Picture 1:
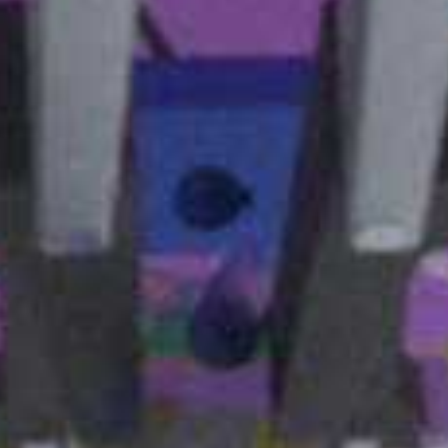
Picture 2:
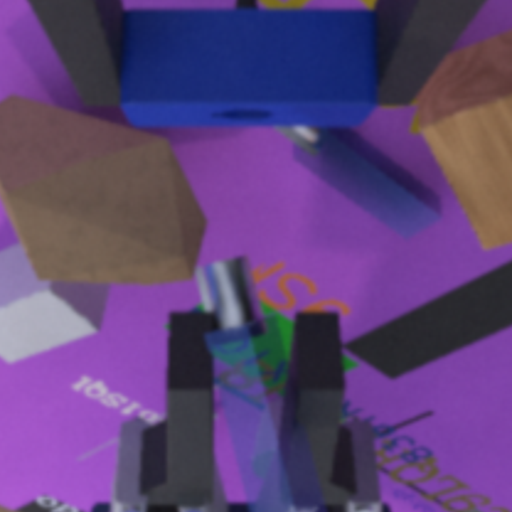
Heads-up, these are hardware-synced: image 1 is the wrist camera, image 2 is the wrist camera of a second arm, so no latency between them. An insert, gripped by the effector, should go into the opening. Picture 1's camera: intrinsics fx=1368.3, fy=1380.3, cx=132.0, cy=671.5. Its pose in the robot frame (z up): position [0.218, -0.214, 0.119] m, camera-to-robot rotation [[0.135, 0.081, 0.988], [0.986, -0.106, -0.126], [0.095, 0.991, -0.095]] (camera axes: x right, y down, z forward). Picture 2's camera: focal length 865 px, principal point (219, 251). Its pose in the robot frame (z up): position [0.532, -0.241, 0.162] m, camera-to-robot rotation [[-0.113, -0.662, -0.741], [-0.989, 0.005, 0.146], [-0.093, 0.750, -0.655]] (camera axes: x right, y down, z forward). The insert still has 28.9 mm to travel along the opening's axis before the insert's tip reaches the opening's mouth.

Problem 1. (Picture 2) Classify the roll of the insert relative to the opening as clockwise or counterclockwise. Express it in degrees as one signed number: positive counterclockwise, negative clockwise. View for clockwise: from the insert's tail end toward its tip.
25.8
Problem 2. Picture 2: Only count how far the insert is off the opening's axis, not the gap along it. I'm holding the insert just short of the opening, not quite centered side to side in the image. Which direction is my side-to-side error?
Leftward.
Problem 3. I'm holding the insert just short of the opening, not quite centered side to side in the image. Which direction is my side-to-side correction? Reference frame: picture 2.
Rightward.
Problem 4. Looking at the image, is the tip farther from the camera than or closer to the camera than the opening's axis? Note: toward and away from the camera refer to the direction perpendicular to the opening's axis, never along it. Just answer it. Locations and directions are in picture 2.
Farther
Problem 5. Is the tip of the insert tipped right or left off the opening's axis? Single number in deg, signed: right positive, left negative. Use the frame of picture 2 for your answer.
-14.5
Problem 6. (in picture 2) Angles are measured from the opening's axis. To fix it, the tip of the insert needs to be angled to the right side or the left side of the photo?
It needs to be angled to the right side.
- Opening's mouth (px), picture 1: (208, 199)
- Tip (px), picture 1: (246, 277)
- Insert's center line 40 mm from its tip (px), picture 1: (176, 446)
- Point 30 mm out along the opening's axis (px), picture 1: (214, 303)
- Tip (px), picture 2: (224, 260)
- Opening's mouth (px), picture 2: (246, 114)
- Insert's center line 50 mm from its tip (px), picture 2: (286, 502)
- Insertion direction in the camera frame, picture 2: [0.00, -1.00, 0.04]
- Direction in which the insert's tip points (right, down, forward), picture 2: [-0.25, -0.97, 0.02]
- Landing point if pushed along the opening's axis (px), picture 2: (224, 117)
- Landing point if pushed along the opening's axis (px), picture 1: (237, 178)
